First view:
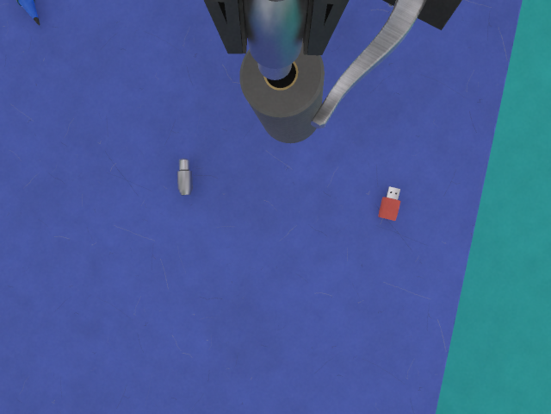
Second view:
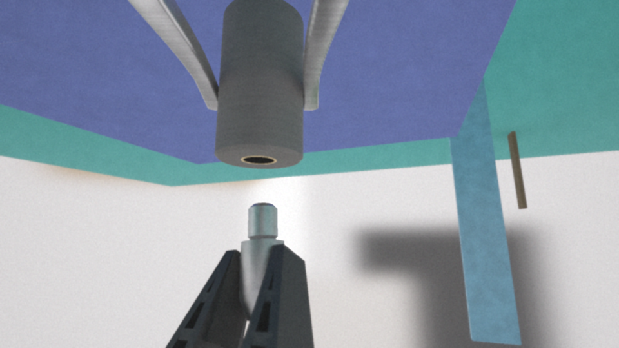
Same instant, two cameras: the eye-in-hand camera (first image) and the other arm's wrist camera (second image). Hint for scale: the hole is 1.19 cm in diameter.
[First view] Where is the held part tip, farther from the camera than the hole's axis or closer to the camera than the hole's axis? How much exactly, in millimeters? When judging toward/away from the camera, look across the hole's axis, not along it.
3.7 mm closer

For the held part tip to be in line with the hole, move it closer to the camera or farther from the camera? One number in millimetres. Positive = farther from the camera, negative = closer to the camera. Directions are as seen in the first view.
3.7

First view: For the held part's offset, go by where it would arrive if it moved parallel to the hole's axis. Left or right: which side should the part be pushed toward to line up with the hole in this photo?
right

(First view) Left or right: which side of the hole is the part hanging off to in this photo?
left

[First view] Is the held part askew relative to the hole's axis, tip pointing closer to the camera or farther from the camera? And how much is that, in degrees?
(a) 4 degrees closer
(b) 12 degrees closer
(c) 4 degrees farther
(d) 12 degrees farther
a

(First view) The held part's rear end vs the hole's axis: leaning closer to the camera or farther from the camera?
Farther

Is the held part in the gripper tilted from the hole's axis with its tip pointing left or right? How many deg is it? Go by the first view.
8 degrees left
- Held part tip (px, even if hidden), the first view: (274, 66)
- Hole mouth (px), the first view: (280, 72)
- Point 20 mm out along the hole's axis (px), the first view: (275, 50)
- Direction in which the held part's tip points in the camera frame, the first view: [-0.01, 0.10, 1.00]
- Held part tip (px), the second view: (263, 204)
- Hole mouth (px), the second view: (258, 160)
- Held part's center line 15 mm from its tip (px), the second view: (263, 244)
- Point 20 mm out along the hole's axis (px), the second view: (257, 212)
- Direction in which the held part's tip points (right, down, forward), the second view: [-0.05, -0.94, 0.33]
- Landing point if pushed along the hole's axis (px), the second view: (264, 162)
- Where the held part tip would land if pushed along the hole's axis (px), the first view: (279, 83)
